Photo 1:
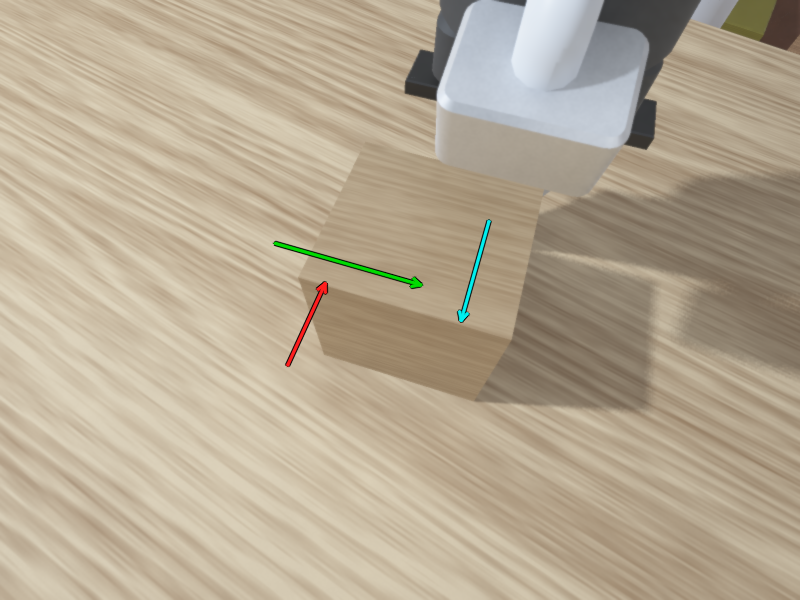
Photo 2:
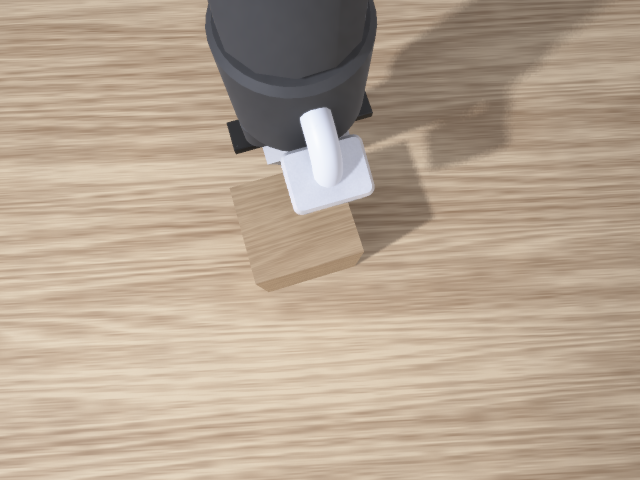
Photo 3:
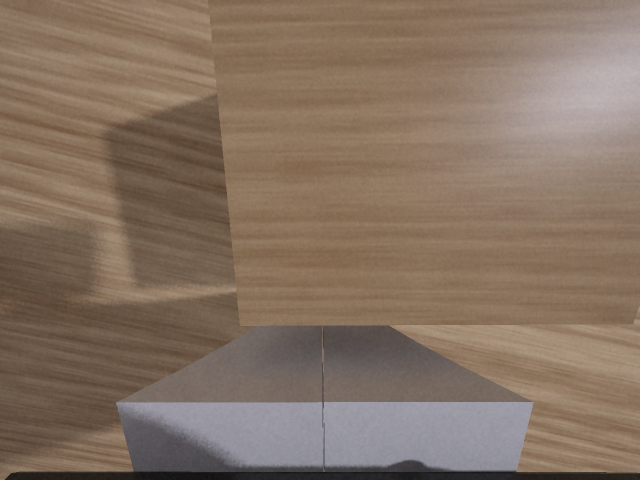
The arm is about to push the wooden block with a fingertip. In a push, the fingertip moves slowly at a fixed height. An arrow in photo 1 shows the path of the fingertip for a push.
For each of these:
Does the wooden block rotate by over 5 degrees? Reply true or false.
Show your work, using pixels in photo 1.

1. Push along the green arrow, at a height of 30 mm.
Center of mass: (422, 279)
Path: (275, 243) to (420, 284)
Looking along the push, its line passes 1 mm right of the center of mass.
That leaves almost no lever to turn it.
Answer: false
